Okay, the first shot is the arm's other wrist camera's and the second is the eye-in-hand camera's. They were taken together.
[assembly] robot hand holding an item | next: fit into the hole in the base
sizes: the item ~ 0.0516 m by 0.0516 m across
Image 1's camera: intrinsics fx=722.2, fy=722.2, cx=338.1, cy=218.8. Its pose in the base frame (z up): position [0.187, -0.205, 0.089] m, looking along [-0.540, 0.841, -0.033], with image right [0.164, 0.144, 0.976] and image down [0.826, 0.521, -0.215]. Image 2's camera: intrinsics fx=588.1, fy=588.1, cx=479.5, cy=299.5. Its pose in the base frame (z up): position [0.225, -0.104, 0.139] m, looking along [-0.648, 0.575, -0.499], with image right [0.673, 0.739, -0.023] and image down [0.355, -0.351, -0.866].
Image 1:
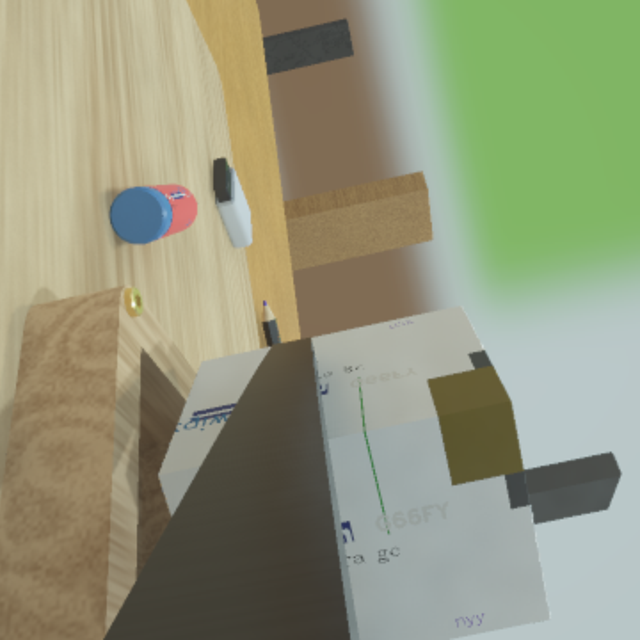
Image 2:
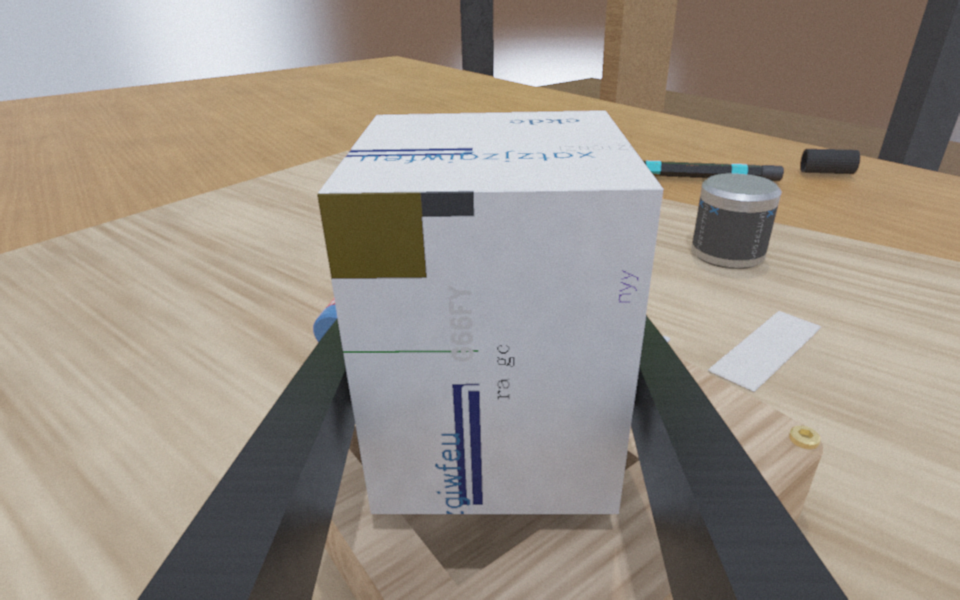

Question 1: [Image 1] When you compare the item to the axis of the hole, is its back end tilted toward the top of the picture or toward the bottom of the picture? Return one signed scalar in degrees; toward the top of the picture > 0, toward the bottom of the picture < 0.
0
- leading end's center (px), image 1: (211, 505)
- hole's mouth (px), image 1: (181, 498)
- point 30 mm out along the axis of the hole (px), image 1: (303, 473)
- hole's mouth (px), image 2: (484, 446)
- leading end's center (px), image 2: (494, 429)
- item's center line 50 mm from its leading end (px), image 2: (491, 244)
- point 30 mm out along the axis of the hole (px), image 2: (481, 349)
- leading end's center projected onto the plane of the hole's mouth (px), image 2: (494, 449)
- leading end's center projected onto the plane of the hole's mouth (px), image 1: (183, 511)
